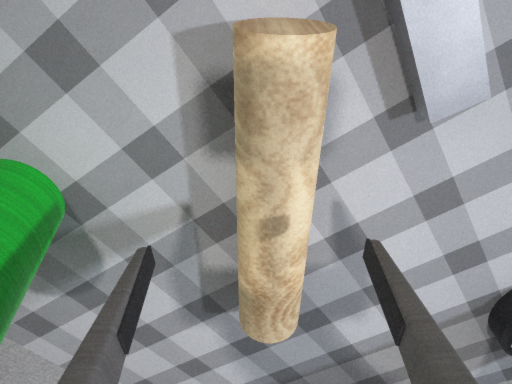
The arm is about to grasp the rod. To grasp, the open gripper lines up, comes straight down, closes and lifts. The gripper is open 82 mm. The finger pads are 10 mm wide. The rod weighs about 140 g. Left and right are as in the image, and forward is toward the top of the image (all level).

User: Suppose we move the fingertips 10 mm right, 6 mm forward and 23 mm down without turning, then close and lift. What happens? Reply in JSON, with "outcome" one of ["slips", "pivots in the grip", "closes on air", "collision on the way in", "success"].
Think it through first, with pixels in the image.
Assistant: Open fingertips: (185, 206) and (374, 200)
Their height above the table: 47 mm
Way in: clear.
Between the pads: nothing. They close 6 mm short of it.
Answer: {"outcome": "closes on air"}

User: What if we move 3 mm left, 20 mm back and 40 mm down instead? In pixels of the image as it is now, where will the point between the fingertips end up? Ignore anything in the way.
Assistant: (250, 223)

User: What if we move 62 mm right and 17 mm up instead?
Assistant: (436, 282)

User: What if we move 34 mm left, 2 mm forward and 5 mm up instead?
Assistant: (168, 256)

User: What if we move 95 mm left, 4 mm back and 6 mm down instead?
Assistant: (24, 250)

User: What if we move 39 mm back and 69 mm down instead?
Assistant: (255, 217)

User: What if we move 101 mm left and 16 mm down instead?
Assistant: (20, 227)

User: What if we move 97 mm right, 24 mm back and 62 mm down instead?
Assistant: (423, 203)
